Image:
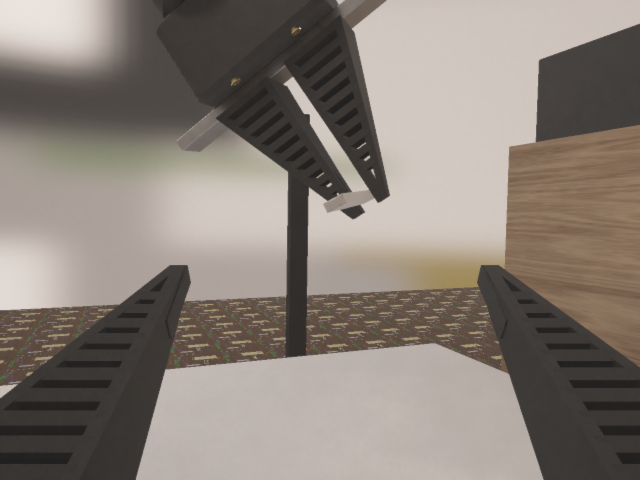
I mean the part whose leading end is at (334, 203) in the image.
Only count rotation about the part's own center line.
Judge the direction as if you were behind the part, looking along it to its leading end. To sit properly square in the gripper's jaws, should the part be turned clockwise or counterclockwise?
clockwise
